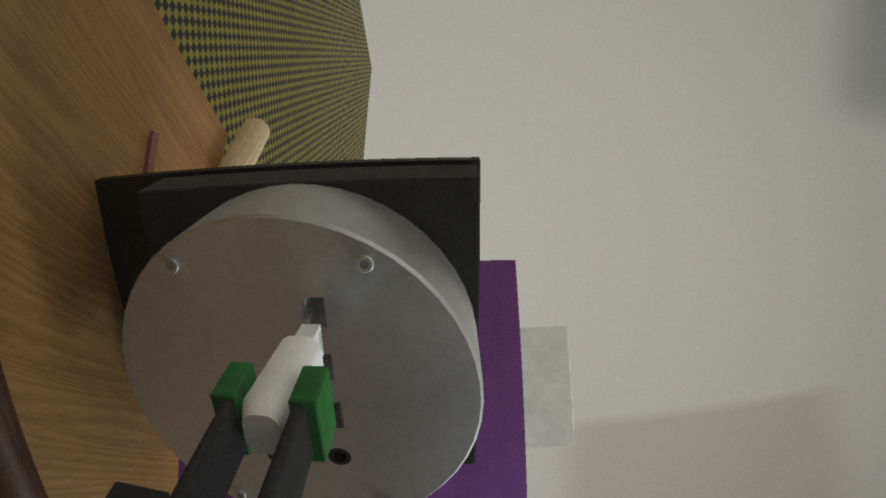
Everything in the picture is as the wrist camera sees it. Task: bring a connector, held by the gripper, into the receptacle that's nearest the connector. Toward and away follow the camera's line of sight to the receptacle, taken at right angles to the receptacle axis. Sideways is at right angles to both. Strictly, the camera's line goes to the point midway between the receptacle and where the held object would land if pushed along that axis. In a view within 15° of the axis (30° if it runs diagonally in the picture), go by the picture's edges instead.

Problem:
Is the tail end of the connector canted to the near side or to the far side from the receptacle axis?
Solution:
Near side
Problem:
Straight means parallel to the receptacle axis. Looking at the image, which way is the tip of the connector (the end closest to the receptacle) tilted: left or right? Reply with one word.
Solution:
right
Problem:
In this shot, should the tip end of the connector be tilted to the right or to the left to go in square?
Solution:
It should be tilted to the left.
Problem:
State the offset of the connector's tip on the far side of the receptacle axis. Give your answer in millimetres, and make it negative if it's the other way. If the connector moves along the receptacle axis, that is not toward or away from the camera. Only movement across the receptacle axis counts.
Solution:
2.9
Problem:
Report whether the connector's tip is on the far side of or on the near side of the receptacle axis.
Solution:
Far side
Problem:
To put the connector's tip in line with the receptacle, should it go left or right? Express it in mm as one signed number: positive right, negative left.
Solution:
-3.1
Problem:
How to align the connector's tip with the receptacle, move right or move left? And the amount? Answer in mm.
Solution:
Left, 3.1 mm
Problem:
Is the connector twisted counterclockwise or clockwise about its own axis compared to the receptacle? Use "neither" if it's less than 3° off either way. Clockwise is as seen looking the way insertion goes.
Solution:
neither
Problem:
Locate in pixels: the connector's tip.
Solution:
(313, 339)
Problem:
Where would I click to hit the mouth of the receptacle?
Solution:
(315, 312)
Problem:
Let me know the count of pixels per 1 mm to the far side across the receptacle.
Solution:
2.3
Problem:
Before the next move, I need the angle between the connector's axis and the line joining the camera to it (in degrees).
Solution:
30°
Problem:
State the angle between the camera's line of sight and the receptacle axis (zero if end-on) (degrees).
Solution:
31°
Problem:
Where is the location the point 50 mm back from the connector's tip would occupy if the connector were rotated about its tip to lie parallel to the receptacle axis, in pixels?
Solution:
(272, 434)
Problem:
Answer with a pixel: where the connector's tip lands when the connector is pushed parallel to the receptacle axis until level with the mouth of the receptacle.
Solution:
(320, 322)
